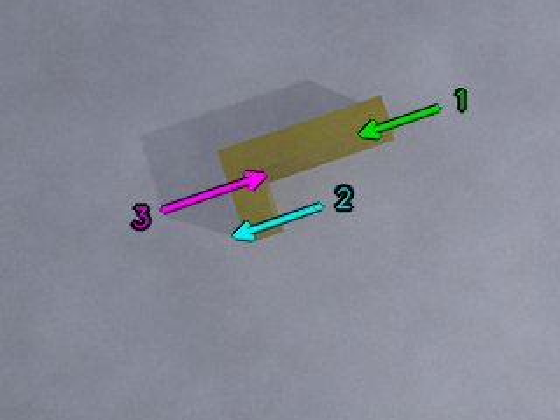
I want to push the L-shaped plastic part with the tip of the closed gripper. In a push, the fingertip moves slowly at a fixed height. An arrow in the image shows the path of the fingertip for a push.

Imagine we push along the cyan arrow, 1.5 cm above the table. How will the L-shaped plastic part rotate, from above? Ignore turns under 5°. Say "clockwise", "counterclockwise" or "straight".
clockwise

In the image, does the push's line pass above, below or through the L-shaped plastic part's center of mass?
Below it

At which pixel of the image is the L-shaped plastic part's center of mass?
[295, 159]

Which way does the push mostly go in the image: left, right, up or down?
left

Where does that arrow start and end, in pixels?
From [319, 206] to [236, 235]
